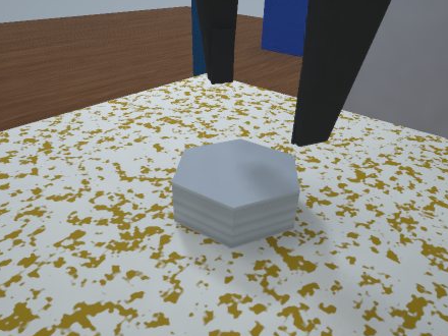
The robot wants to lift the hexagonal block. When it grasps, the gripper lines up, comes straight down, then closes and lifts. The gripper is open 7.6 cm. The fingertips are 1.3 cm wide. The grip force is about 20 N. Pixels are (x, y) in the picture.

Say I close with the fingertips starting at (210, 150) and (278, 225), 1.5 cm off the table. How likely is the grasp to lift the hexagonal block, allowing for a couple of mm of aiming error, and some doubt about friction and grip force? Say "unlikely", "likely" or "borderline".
likely
